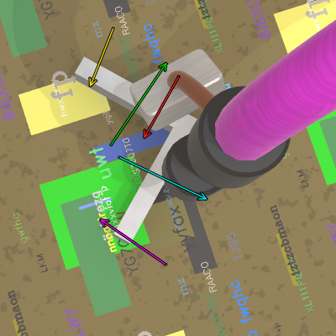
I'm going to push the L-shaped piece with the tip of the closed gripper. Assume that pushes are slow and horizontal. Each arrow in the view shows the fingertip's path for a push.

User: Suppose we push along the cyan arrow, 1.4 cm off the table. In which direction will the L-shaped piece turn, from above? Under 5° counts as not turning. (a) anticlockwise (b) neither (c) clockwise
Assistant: a
